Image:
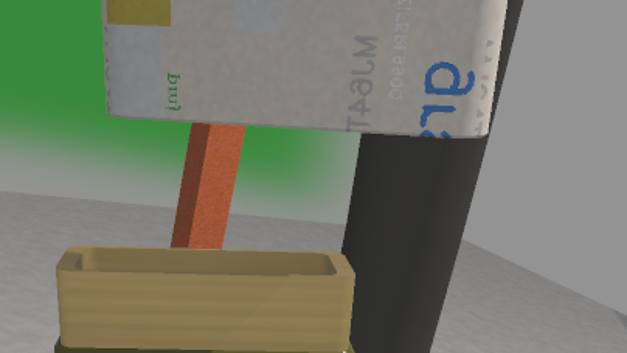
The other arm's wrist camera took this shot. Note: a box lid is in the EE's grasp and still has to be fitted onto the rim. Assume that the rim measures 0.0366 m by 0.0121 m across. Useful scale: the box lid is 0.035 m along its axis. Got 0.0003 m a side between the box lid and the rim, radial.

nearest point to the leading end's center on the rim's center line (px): [209, 109]
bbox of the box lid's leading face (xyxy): [96, 104, 488, 140]
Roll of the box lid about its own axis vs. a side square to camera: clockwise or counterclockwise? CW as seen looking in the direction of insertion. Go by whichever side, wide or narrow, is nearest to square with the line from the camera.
clockwise
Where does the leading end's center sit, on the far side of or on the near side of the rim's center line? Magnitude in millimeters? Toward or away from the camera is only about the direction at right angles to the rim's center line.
8.2 mm to the near side
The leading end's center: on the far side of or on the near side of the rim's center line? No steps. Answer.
near side
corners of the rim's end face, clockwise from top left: [69, 245], [342, 252], [357, 277], [52, 270]
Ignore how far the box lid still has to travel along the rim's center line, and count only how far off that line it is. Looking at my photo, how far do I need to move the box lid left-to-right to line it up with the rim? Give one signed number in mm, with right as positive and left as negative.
-9.8 mm
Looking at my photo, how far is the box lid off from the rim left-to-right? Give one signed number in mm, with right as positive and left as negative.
+9.8 mm
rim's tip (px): [207, 260]
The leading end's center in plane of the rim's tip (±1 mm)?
no
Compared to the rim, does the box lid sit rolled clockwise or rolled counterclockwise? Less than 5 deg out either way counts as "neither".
clockwise
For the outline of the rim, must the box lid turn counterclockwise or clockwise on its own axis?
counterclockwise
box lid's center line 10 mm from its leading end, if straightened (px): [302, 17]
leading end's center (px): [296, 120]
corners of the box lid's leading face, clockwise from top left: [96, 117], [146, 104], [483, 122], [488, 140]
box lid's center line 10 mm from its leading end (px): [301, 17]
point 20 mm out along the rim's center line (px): [209, 92]
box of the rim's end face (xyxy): [52, 245, 357, 277]
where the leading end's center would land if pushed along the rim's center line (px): [286, 282]
